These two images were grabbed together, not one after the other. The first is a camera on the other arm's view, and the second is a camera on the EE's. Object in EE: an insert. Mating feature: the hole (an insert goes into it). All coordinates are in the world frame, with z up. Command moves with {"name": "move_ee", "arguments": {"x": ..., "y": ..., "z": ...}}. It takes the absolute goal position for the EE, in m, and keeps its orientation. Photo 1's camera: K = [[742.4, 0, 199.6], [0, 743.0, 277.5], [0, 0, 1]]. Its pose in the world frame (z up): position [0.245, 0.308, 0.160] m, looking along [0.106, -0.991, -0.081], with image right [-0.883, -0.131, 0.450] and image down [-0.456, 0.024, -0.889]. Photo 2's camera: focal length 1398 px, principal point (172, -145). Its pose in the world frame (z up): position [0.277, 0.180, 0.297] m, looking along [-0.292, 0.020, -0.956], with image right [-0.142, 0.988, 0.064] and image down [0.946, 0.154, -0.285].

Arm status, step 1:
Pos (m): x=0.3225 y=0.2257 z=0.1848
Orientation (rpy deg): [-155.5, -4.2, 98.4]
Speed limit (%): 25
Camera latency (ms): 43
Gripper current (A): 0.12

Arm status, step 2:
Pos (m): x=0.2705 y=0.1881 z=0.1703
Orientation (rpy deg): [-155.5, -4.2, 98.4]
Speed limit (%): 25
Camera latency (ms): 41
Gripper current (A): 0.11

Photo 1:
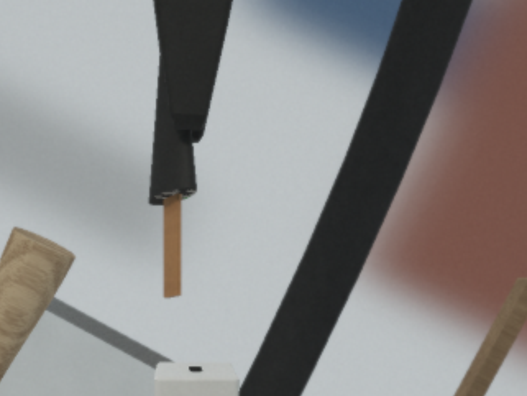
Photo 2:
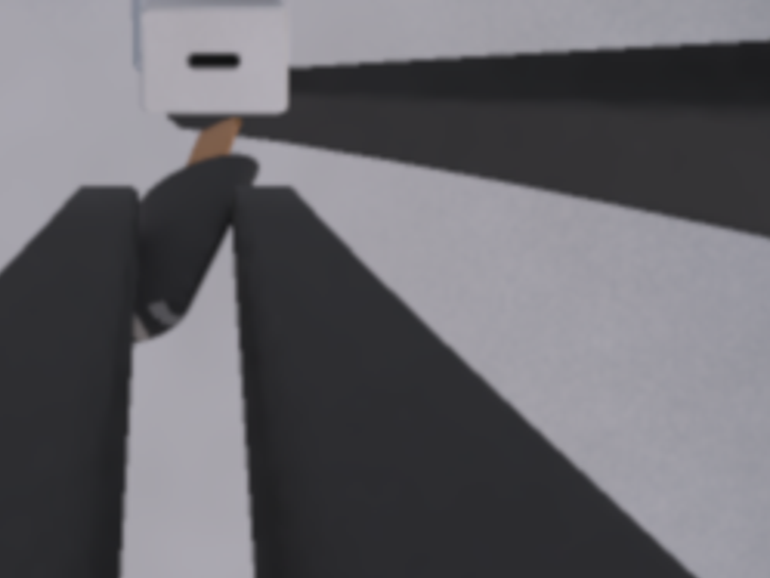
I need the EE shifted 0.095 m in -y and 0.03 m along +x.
{"name": "move_ee", "arguments": {"x": 0.3005, "y": 0.0931, "z": 0.1703}}
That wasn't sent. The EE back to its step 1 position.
{"name": "move_ee", "arguments": {"x": 0.3225, "y": 0.2257, "z": 0.1848}}
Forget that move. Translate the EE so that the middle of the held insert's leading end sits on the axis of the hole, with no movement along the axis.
{"name": "move_ee", "arguments": {"x": 0.2672, "y": 0.1872, "z": 0.1719}}
